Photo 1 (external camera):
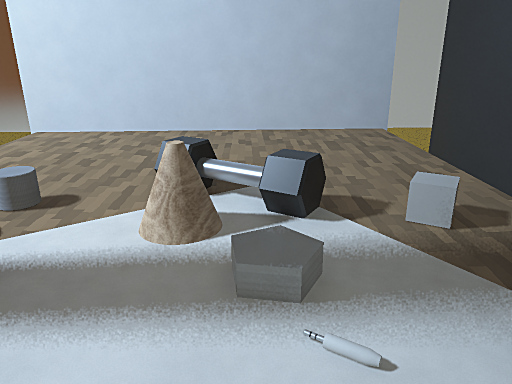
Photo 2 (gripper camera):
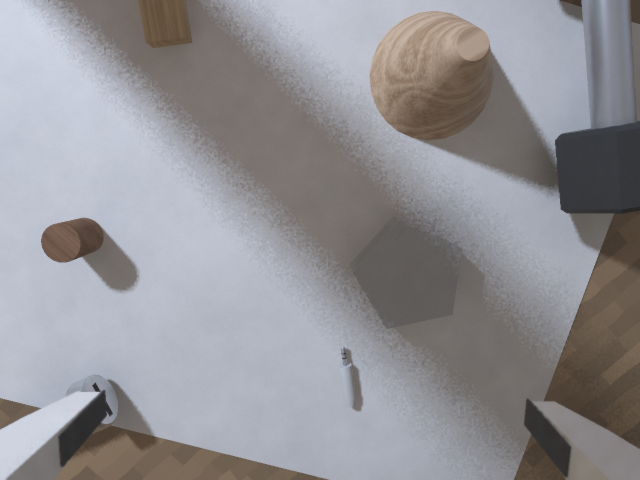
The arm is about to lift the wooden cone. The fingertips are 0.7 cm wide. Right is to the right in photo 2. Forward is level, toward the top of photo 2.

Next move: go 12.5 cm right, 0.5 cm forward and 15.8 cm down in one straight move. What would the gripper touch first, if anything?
Nothing
